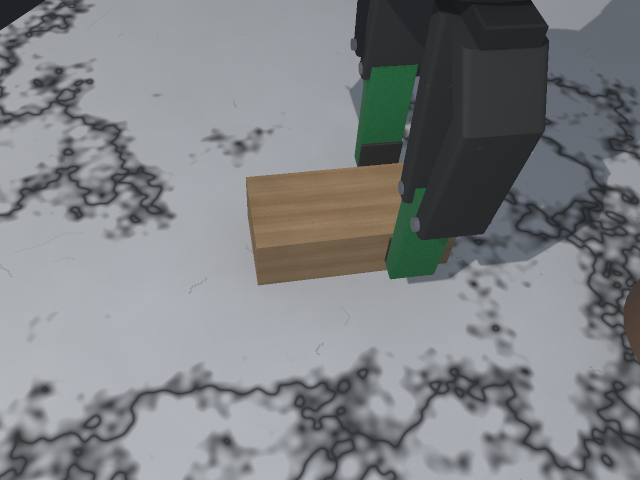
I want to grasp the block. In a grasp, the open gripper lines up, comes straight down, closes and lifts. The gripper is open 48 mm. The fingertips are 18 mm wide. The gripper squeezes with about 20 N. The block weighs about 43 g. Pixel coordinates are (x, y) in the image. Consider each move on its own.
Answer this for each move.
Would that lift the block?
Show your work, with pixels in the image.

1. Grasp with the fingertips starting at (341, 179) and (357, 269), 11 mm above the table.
Way in: clear.
The fingers overlap it by 14 mm from their tips.
Width at the pads: 37 mm
Once gripped, the pads press on it head-on.
Weight: about 43 g
Center of mass: (348, 220), 1 mm horizontally from the middle of where it's gripped
The pads can hold that.
Answer: Yes.

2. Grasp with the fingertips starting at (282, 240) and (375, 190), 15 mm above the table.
Way in: a finger hits the block at (292, 241).
Answer: No.

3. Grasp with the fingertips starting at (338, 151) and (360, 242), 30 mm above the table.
Way in: clear.
Between the pads: nothing. They close 5 mm short of it.
Answer: No.
